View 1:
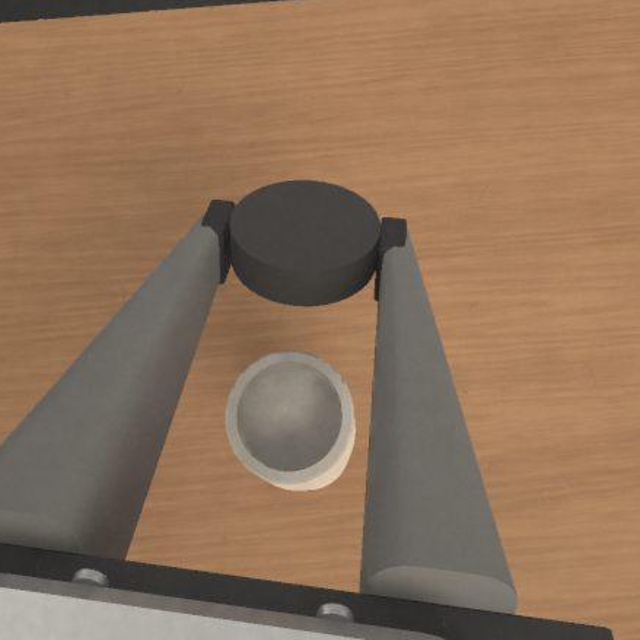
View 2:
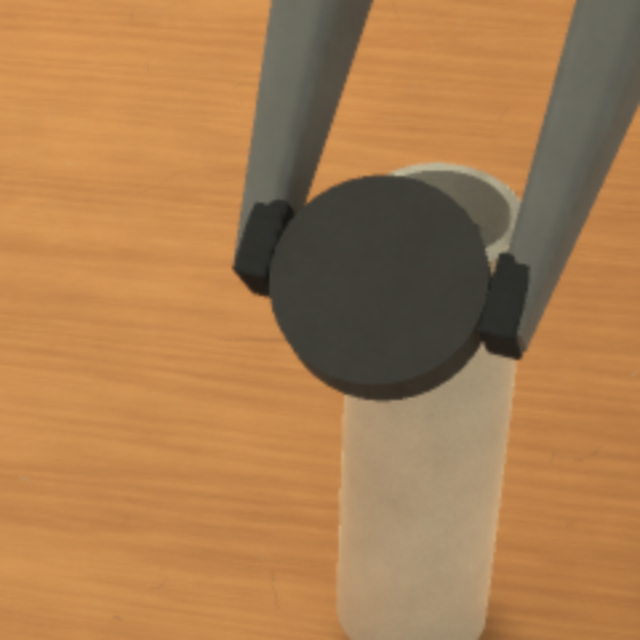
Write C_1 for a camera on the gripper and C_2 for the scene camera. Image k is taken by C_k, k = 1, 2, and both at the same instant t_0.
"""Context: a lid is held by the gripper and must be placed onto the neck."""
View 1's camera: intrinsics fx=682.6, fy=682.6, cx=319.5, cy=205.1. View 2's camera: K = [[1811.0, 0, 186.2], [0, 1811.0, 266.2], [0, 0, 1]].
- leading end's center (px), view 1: (304, 256)
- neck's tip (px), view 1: (289, 414)
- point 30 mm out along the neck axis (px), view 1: (280, 401)
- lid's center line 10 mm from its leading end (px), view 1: (305, 227)
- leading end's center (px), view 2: (386, 297)
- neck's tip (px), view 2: (442, 211)
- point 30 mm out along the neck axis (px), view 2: (451, 93)
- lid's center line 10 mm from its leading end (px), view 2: (379, 281)
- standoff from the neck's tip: 10.7 mm
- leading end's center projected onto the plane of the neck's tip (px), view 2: (383, 339)
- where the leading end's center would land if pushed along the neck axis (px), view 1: (305, 267)
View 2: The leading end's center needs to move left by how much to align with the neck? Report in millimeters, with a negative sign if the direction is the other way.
-9.8
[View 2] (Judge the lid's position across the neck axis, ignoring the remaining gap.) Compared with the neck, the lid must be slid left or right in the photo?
Right
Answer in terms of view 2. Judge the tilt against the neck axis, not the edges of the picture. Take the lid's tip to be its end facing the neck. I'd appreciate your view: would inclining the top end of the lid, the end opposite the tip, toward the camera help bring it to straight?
No
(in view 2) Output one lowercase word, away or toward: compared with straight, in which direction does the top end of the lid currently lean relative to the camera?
toward
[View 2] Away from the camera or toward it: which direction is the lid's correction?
Away from the camera.
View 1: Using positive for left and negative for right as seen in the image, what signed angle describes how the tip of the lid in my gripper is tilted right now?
4°
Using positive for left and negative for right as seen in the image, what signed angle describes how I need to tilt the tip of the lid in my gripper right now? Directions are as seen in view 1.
-4°
